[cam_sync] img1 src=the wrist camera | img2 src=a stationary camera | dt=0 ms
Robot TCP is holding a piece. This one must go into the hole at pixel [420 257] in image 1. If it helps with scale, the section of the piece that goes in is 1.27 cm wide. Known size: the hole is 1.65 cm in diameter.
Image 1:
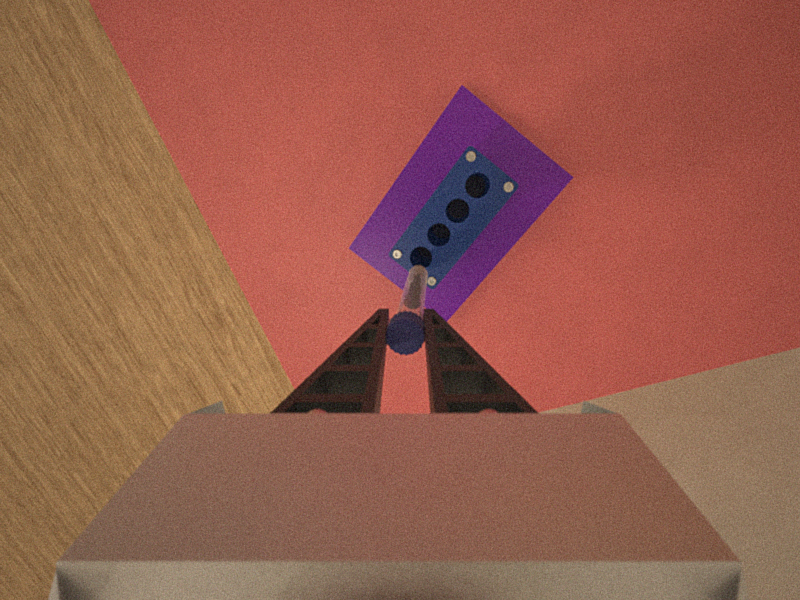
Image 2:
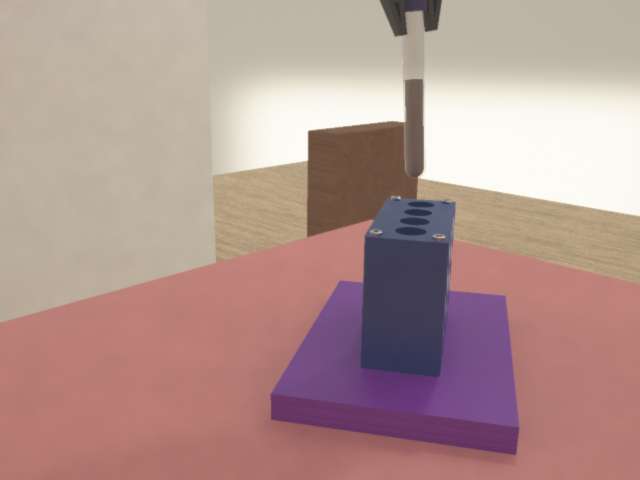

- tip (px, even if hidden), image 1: [418, 272]
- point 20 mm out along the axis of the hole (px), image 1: [417, 263]
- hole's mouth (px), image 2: [421, 204]
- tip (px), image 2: [415, 178]
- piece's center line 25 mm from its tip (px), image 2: [414, 137]
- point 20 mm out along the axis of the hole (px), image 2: [422, 172]
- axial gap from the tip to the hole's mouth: 15.0 mm
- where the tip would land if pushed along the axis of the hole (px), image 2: [414, 201]
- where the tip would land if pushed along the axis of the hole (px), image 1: [421, 268]
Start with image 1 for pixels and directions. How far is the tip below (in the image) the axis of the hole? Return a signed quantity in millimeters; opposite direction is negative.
7.5
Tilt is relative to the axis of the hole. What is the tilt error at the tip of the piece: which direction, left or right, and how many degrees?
Left, 4°
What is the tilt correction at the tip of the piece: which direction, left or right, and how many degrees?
Right, 4°
